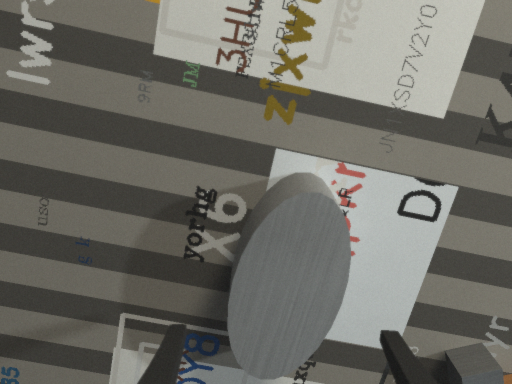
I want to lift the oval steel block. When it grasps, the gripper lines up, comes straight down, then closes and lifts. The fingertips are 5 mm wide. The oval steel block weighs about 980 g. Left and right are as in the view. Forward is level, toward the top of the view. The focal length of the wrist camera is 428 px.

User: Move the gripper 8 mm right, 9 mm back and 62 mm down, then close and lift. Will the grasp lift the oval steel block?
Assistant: Yes.
